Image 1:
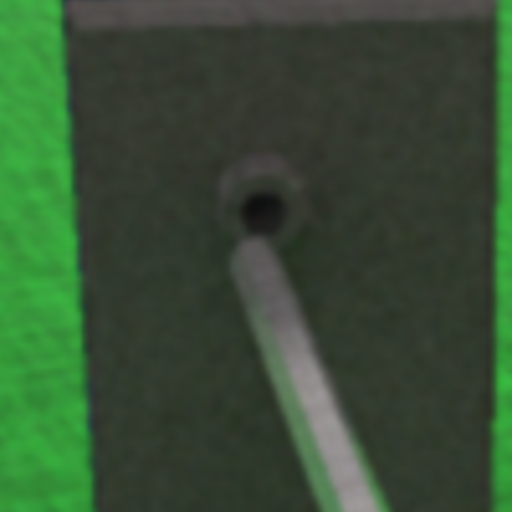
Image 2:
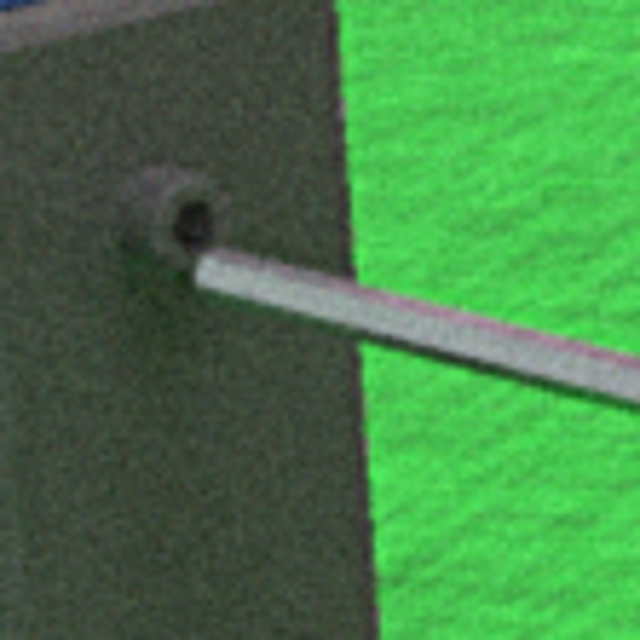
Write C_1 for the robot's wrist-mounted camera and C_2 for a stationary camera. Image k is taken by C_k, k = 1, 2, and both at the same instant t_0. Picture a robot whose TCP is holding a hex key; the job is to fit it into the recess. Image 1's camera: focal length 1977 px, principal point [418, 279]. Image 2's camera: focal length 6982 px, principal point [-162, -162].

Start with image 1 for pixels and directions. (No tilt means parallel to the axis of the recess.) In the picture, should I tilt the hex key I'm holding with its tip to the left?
No
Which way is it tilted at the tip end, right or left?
left
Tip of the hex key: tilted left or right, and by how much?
Left by 7°
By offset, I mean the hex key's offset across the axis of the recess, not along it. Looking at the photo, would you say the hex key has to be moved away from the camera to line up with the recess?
No
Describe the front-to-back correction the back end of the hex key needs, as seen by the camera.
Leaning toward the camera
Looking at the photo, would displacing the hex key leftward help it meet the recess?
No
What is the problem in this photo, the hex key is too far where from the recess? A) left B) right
A
